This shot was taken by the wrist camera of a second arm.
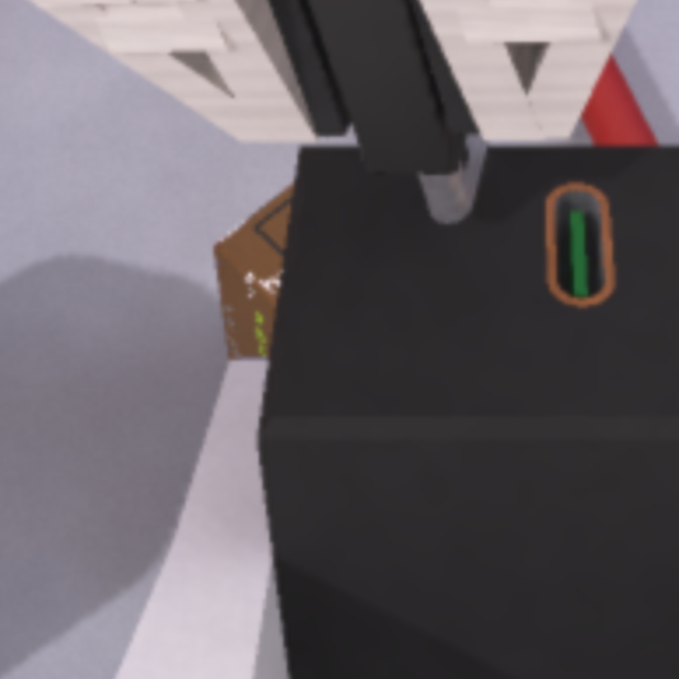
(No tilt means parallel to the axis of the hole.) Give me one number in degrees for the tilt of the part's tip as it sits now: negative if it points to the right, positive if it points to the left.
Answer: -10°
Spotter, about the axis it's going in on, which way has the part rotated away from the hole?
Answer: Clockwise
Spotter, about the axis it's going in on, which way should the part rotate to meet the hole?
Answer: Counterclockwise
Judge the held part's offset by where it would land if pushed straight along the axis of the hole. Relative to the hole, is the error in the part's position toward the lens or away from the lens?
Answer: Away from the lens
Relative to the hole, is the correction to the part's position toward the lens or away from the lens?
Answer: Toward the lens
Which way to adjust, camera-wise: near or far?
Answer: Near.
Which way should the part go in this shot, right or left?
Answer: It should go right.
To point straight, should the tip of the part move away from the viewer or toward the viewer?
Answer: toward
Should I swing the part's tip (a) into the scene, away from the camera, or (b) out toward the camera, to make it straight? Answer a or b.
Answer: b
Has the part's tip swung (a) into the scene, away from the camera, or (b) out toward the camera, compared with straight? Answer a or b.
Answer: a
